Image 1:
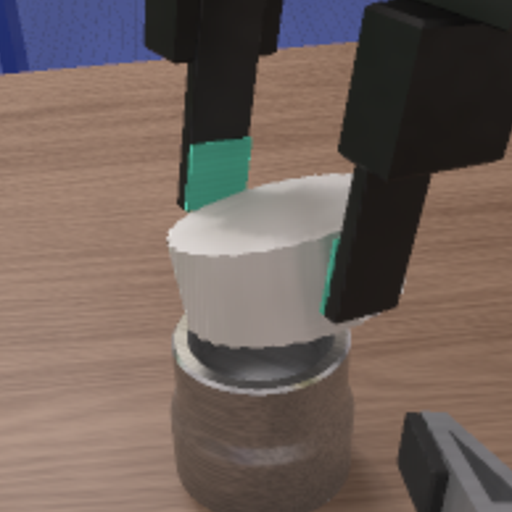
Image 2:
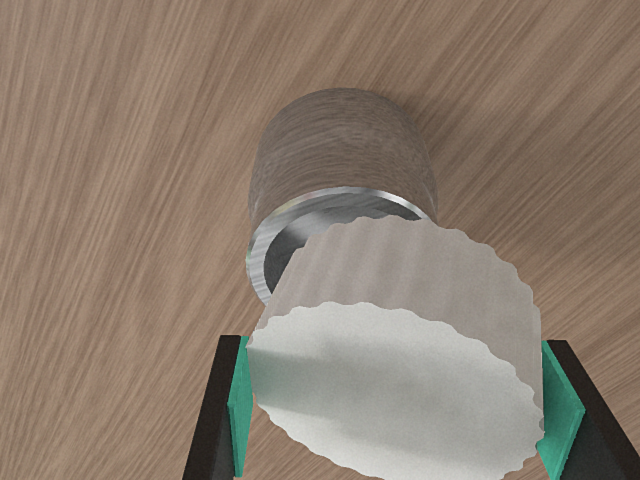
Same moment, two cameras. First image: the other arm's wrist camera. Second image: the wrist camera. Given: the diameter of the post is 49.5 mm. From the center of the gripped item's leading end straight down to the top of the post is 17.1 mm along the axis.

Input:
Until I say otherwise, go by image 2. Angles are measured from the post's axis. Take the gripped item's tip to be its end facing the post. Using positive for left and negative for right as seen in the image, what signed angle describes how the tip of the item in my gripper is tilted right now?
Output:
-16°
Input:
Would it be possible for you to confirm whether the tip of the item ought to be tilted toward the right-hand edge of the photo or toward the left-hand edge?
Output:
It ought to be tilted toward the left-hand edge.
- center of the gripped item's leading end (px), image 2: (402, 318)
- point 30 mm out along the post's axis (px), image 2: (350, 374)
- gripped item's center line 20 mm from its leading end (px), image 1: (279, 222)
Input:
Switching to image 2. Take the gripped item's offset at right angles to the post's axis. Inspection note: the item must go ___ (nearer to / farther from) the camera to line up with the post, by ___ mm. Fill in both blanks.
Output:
Farther from, 0.8 mm
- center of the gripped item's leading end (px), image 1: (294, 298)
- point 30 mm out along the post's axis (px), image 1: (258, 237)
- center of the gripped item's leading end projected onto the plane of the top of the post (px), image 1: (293, 351)
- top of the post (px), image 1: (260, 333)
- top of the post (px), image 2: (345, 272)
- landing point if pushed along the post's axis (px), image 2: (394, 265)
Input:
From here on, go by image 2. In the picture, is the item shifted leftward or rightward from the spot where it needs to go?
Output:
It's shifted rightward.
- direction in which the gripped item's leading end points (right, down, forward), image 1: [0.24, 0.84, 0.49]
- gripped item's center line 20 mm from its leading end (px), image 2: (384, 395)
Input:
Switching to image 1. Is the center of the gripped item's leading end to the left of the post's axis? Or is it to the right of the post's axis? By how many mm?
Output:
right, 8.9 mm
